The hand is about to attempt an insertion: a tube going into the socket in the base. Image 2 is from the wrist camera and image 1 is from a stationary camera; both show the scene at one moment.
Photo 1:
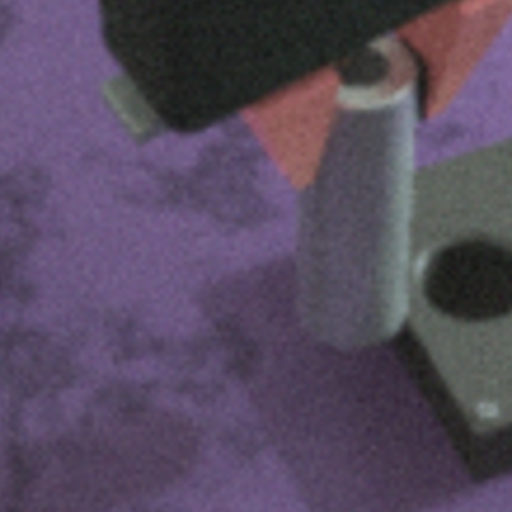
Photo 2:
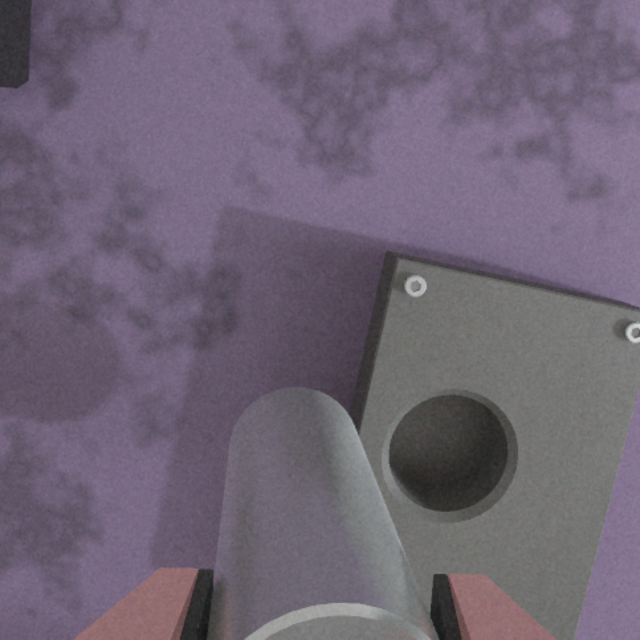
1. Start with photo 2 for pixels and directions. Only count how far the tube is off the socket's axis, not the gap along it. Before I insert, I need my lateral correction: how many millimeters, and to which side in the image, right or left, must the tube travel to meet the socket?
34.7 mm, right
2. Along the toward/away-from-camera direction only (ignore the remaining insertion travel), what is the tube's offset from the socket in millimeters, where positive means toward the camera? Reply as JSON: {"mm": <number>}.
{"mm": 16.0}
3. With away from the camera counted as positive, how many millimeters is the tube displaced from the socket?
-16.0 mm
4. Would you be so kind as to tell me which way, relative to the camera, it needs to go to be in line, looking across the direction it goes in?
Away from the camera
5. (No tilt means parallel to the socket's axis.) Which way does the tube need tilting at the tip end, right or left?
Right
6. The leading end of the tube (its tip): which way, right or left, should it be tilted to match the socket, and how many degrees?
Right, 3°
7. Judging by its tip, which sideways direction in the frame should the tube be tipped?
Right
